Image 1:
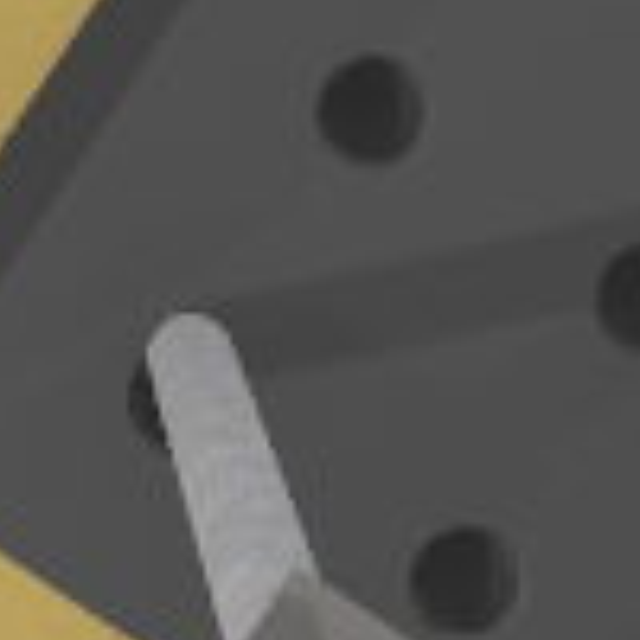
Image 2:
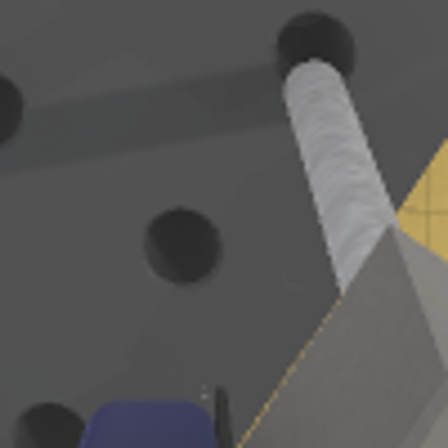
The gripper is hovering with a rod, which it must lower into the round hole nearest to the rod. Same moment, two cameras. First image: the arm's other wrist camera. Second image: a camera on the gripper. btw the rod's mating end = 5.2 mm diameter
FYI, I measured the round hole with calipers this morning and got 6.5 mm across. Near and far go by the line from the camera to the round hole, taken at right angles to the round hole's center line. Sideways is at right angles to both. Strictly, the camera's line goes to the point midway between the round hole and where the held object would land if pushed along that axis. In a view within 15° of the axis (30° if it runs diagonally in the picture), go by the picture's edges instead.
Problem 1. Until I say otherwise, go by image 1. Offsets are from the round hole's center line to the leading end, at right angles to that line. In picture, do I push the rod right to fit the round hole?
No

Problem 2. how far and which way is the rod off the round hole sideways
1.2 mm right

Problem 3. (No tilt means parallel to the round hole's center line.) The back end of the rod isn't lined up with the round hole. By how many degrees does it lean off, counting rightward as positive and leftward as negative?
-2°

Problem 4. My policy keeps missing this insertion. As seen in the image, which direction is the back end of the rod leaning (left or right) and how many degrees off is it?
Left, 2 degrees

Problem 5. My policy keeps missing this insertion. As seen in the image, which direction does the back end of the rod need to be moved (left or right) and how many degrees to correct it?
Right, 2 degrees

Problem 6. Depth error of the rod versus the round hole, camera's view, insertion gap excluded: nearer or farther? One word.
nearer

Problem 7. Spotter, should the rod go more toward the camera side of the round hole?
No
